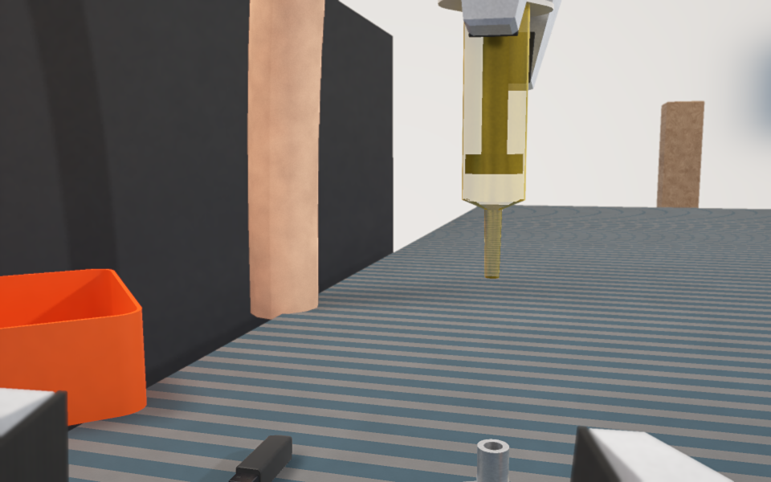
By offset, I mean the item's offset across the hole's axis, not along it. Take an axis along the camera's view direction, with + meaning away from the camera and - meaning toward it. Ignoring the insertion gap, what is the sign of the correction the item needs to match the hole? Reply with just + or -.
-
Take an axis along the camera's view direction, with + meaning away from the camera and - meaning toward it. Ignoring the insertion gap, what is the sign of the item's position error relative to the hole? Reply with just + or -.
+
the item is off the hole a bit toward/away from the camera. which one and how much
away, 12 mm
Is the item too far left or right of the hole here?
left
